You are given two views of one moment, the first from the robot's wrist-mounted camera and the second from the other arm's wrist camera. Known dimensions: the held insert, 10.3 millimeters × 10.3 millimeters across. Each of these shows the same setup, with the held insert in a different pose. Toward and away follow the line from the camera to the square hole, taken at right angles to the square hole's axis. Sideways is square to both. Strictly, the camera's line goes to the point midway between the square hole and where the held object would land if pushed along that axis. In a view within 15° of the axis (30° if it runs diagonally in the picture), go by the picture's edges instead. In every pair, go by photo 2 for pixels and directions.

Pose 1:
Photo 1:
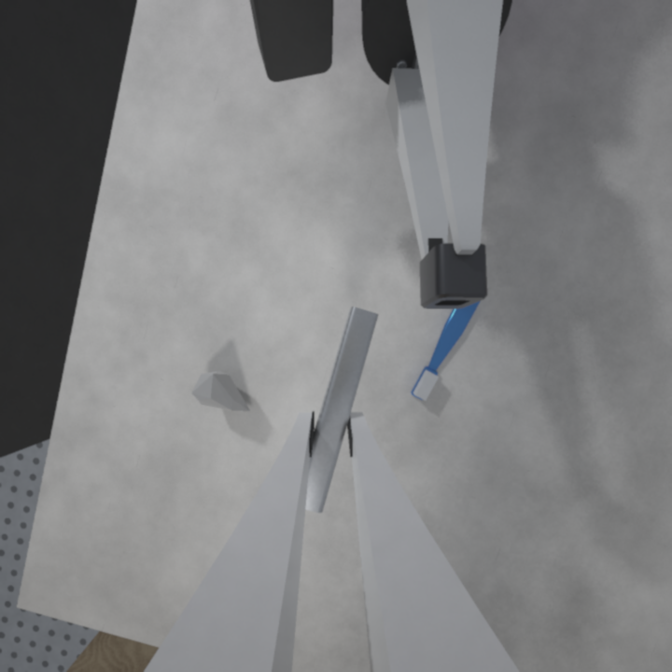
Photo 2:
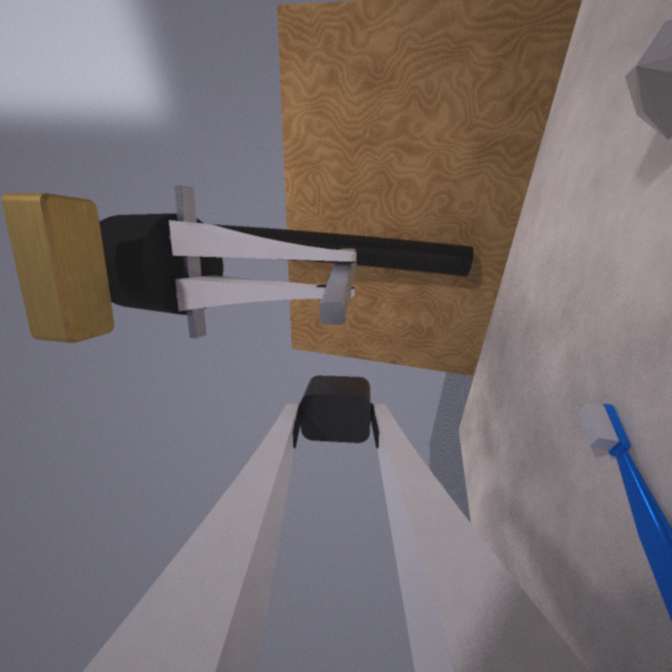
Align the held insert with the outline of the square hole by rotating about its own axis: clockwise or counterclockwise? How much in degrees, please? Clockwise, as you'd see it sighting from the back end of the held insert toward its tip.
Counterclockwise, 2°
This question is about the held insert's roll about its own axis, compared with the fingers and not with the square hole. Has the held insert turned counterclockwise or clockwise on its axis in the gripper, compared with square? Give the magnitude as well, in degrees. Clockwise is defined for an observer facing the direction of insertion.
Clockwise, 3°
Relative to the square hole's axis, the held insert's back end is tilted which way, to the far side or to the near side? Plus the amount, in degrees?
Near side, 16°
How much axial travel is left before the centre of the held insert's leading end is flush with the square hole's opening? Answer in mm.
4.0 mm

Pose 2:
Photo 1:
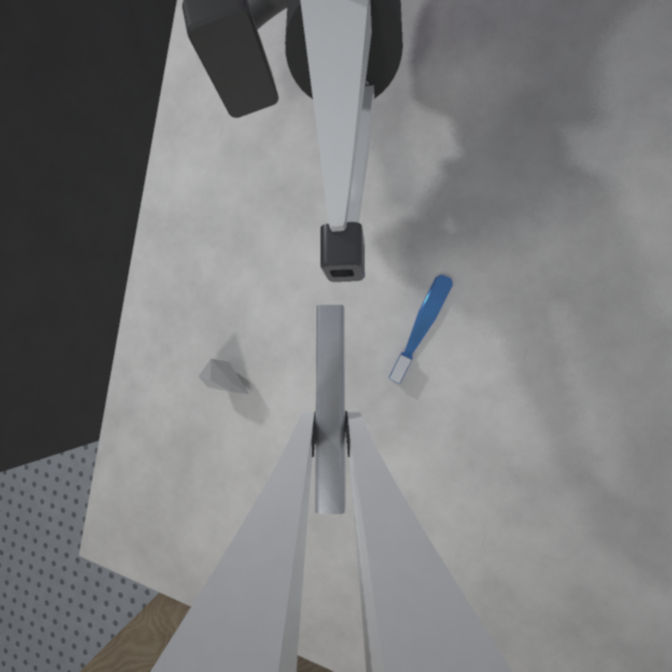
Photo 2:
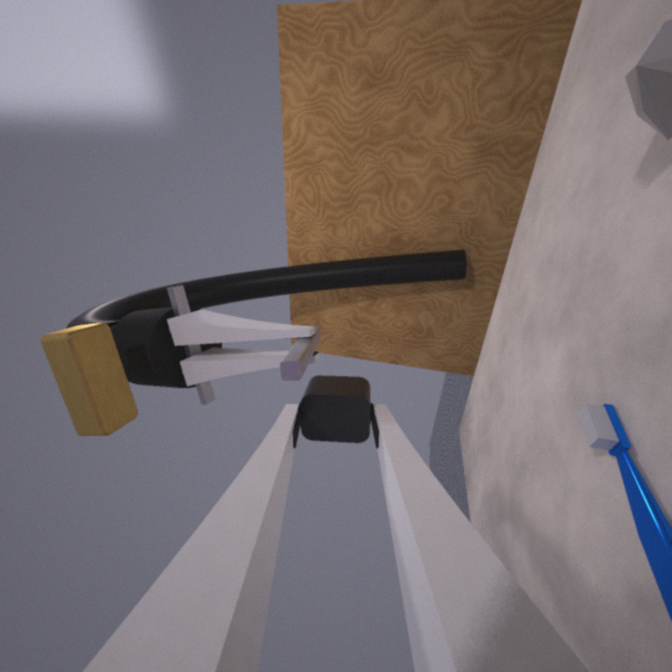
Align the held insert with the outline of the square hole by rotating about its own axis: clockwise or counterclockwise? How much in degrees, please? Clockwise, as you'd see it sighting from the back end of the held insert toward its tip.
Counterclockwise, 4°
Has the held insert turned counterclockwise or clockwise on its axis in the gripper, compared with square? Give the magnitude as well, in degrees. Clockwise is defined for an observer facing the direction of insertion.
Counterclockwise, 6°
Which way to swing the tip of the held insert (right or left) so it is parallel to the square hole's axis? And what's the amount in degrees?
0°
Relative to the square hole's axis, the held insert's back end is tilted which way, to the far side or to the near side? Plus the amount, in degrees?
0°
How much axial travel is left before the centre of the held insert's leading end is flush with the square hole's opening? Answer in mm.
21.8 mm

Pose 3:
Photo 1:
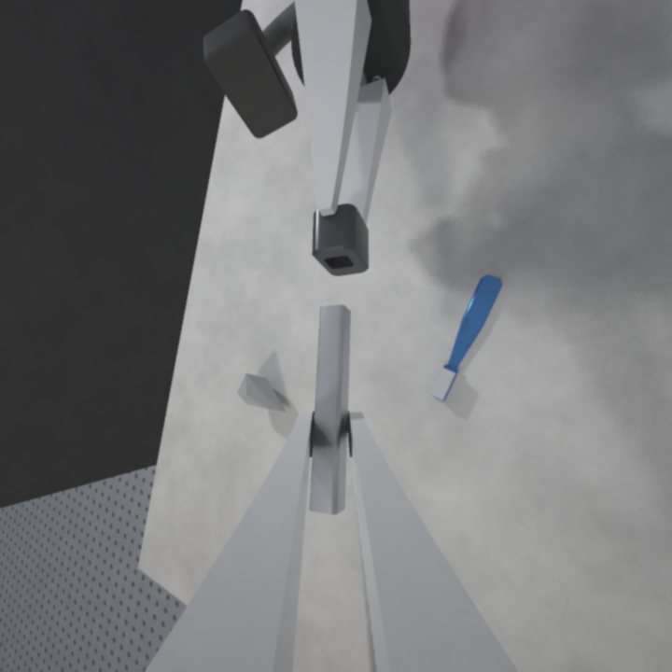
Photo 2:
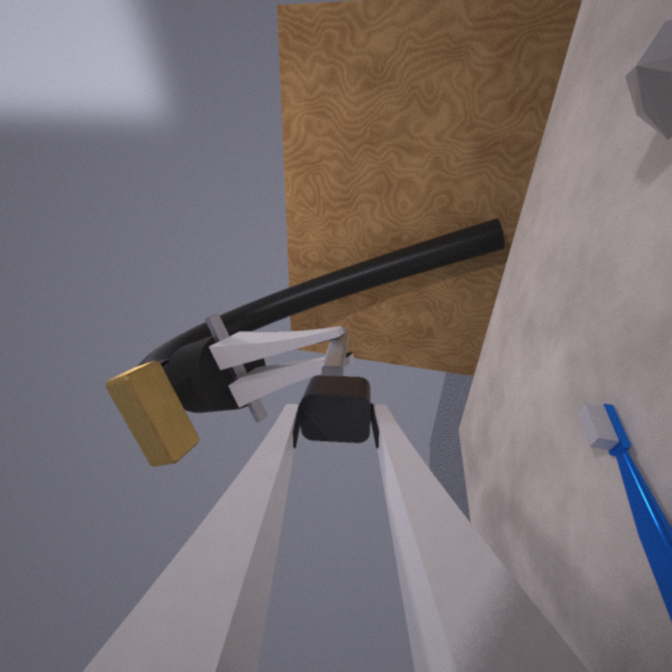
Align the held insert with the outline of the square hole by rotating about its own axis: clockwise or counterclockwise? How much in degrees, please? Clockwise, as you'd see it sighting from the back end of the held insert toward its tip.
0°
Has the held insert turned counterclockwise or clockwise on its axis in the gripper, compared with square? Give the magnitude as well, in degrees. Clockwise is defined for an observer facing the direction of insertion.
Counterclockwise, 23°
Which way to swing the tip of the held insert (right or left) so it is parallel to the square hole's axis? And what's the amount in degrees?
Left, 1°
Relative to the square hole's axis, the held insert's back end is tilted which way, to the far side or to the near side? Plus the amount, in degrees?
Near side, 1°
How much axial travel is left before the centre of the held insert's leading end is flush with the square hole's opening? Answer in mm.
22.0 mm

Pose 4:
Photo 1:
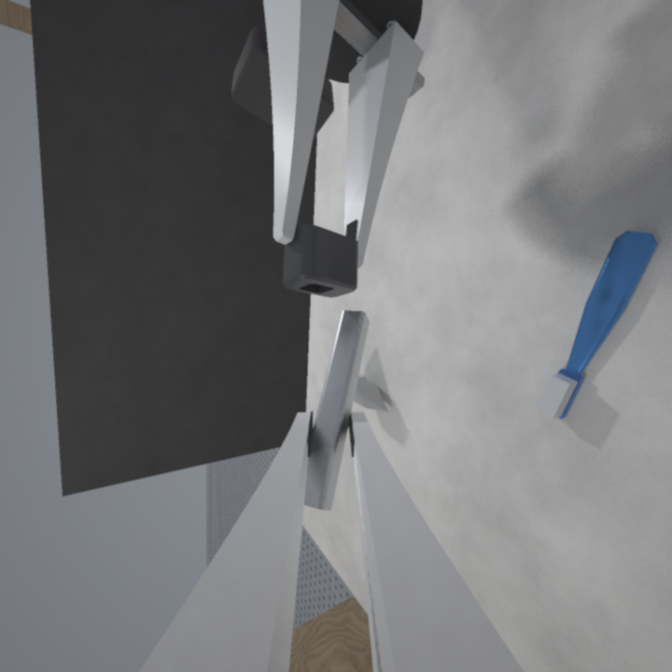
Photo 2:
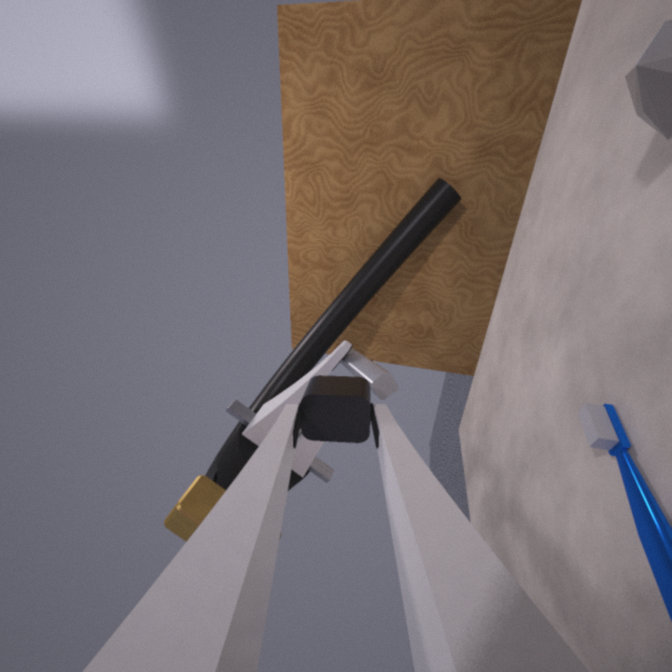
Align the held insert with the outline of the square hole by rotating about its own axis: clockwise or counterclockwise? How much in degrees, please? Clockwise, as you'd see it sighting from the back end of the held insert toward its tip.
Counterclockwise, 32°
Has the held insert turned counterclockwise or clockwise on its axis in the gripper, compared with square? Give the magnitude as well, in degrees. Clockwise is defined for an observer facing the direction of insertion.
Counterclockwise, 20°
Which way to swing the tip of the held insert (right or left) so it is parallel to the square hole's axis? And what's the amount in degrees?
Left, 19°
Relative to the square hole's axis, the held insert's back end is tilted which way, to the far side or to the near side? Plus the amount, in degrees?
Far side, 7°
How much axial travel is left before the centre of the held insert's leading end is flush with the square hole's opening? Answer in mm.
7.8 mm

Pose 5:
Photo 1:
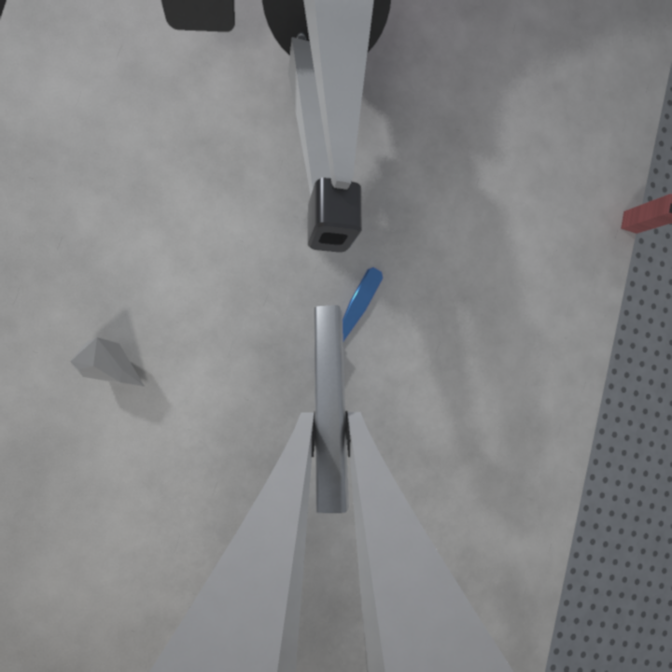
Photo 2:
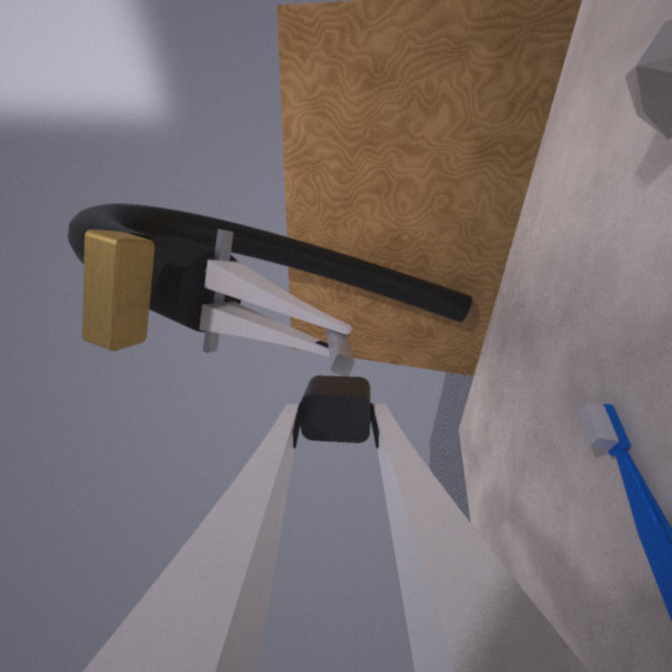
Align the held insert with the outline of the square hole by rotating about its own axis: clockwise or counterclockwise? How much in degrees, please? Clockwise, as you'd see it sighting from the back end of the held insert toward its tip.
Clockwise, 22°
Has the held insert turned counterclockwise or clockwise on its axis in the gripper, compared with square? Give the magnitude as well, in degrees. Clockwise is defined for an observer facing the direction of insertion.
Counterclockwise, 9°
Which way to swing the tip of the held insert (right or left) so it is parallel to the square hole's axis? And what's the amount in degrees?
Left, 8°
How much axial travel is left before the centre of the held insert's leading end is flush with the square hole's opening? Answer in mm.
30.0 mm
